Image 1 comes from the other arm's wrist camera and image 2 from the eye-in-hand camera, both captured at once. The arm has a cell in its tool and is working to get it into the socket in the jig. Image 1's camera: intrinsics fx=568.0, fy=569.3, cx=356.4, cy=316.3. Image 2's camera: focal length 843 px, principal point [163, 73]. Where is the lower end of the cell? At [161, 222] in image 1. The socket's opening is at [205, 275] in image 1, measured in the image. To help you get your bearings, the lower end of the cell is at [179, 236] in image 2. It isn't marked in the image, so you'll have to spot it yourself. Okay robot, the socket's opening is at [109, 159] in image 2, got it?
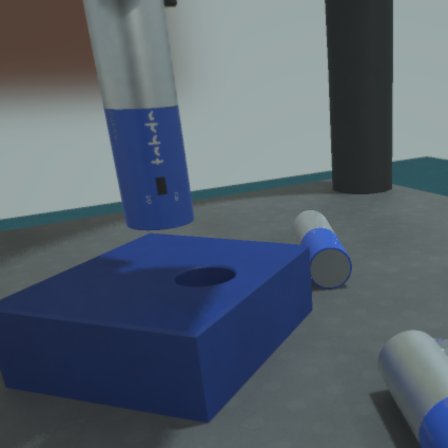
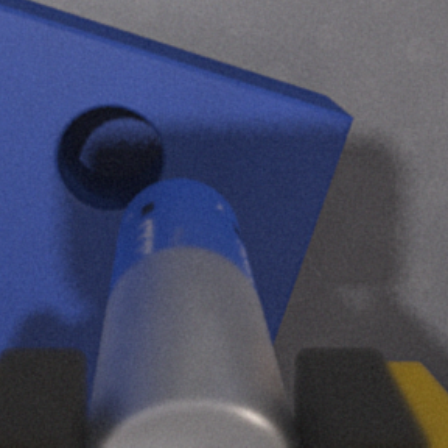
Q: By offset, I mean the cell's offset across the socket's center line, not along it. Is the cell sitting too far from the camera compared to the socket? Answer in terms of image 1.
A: No
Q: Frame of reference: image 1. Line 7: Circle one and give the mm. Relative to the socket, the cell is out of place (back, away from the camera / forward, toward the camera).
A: Forward, toward the camera, 9 mm
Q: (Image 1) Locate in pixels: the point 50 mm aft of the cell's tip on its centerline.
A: [127, 21]
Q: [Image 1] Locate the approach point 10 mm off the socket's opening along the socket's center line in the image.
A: [201, 244]
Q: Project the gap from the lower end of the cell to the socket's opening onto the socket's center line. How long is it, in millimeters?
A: 20 mm
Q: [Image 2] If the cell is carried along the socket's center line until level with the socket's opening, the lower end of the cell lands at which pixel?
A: [177, 199]
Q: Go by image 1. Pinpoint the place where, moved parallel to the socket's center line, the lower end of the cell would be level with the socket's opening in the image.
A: [171, 289]
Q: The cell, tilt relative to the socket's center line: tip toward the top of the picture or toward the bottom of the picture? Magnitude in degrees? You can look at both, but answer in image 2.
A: 0 degrees
